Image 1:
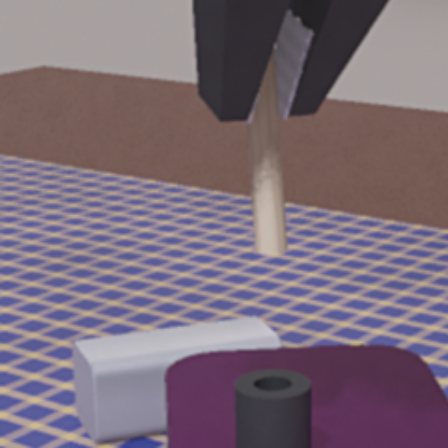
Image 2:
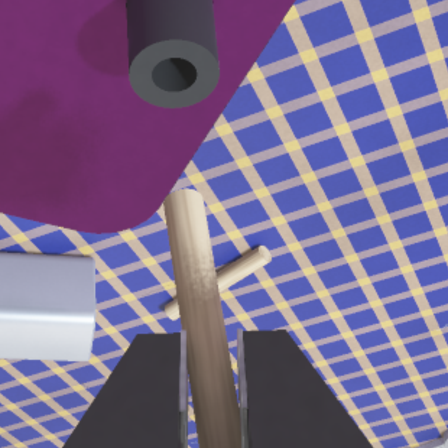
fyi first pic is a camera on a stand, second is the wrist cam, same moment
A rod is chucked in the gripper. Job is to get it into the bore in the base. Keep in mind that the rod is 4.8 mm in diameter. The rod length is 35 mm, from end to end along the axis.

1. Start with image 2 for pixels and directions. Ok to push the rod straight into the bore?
No. Tilt the rod's rear end 4° to the left, pivoting on its leading end. Then guide it straight in.
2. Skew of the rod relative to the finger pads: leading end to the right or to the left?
Left
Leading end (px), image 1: [271, 249]
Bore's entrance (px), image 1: [272, 383]
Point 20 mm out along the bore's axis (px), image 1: [271, 258]
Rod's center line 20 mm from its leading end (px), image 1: [262, 118]
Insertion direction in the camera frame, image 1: [0.01, 0.96, 0.29]
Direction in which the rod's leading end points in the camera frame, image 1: [0.07, 0.94, 0.32]
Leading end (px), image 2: [183, 202]
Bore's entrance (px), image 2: [174, 75]
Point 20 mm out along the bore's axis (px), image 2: [182, 193]
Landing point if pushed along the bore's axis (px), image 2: [174, 74]
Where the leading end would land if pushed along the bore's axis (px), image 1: [273, 384]
